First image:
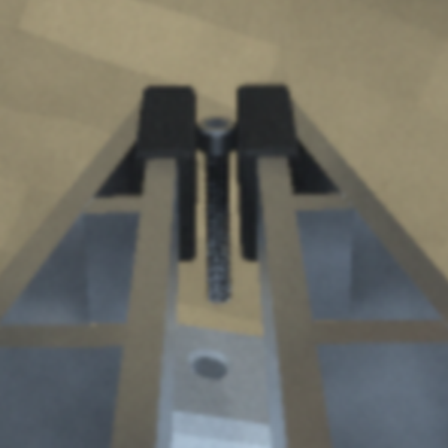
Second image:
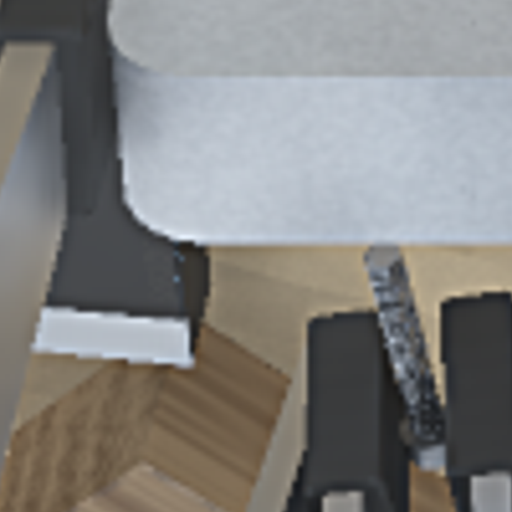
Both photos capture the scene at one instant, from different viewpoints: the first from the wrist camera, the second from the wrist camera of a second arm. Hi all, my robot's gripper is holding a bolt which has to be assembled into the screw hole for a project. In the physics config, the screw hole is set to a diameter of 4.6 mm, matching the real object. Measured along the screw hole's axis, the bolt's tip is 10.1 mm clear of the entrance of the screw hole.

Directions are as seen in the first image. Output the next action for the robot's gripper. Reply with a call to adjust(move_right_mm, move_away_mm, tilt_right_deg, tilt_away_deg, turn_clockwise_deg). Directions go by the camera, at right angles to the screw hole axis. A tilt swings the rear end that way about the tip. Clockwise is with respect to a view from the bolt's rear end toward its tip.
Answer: adjust(0.6, 0.9, 11, 2, 0)
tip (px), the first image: (219, 297)
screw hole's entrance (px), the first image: (210, 363)
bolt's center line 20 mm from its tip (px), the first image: (216, 144)
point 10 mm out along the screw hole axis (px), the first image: (225, 295)
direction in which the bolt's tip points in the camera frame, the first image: [0.02, 0.91, 0.41]
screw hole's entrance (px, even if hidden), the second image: (373, 145)
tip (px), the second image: (382, 253)
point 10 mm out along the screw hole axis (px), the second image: (372, 244)
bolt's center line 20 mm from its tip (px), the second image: (429, 428)
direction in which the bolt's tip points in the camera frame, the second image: [-0.19, -0.80, -0.57]
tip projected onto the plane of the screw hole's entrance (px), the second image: (383, 152)
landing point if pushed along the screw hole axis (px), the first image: (204, 367)
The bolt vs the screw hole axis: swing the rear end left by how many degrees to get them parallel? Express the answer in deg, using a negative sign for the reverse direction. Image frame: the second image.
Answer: 11
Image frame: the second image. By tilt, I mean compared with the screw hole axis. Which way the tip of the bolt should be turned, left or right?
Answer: It should be turned to the right.
